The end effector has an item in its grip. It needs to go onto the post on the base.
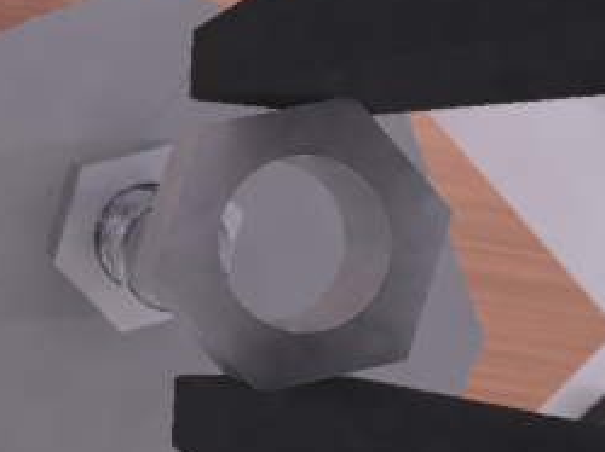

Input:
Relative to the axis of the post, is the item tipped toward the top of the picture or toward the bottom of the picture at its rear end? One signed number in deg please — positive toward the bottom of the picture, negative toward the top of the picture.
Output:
-6
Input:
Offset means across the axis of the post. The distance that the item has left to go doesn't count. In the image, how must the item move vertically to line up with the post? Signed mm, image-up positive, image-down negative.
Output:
-5.3 mm
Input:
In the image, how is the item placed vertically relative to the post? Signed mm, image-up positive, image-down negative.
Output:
+5.3 mm
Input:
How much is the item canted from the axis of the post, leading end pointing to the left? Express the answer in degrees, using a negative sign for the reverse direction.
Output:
-1
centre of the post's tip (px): (176, 257)
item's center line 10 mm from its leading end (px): (304, 243)
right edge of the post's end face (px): (231, 255)
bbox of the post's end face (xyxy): [120, 200, 231, 312]
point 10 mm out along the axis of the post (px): (199, 272)
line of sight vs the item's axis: 15 degrees
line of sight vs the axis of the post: 15 degrees
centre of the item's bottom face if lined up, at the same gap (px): (248, 307)
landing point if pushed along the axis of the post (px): (191, 204)
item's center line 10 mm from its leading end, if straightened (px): (308, 259)
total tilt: 7 degrees
